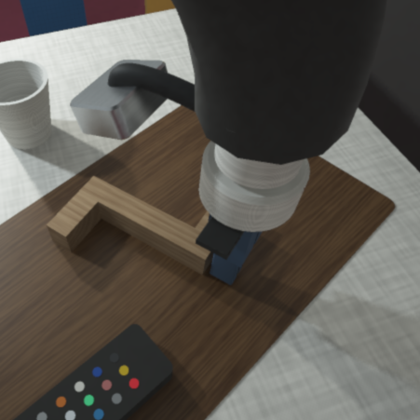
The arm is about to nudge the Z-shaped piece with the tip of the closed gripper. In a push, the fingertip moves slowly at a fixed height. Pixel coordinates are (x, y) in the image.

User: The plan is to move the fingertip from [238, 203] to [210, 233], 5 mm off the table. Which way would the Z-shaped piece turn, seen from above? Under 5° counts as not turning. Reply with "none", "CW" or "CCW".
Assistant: CW
